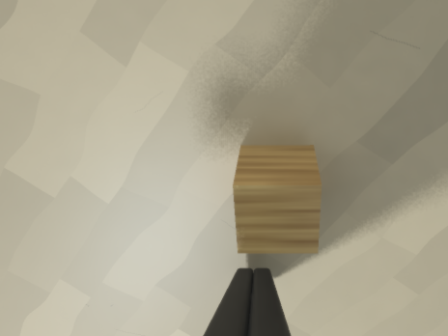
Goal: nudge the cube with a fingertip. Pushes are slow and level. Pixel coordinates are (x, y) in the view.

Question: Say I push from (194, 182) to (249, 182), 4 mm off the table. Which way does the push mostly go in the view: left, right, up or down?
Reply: right

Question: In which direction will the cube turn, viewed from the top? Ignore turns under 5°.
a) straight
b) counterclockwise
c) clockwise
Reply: a
